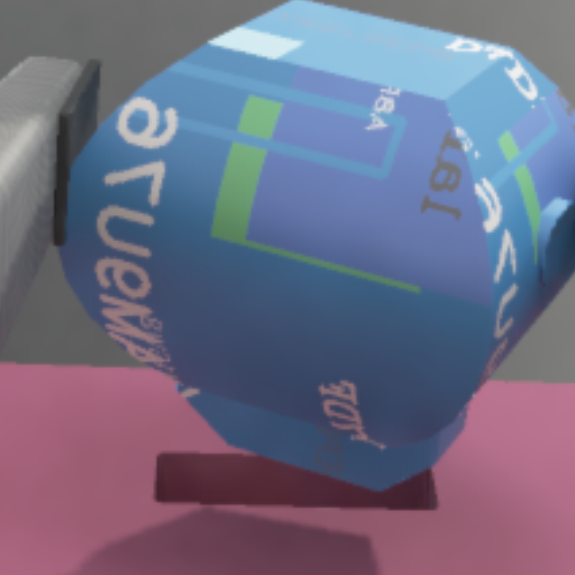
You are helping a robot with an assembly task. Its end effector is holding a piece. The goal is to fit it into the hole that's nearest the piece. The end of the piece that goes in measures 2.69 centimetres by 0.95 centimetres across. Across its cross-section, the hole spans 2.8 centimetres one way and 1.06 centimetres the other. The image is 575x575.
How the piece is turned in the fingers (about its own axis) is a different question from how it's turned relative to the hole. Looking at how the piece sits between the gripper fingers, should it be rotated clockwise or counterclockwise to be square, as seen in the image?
Counterclockwise

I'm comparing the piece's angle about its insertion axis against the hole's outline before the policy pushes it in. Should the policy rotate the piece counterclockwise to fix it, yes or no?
Yes.

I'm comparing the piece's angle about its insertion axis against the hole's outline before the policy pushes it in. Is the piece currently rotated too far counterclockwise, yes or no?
No.

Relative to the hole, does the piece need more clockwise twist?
No.

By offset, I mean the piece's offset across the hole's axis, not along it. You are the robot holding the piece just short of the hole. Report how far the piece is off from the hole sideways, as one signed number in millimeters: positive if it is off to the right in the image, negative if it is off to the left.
+2 mm

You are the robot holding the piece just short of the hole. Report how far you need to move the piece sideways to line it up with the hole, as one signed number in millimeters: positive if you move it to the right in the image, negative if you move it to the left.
-2 mm

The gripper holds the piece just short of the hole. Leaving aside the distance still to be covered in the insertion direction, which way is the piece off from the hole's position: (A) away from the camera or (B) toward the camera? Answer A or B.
B

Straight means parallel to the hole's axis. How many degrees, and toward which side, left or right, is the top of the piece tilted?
3 degrees, right
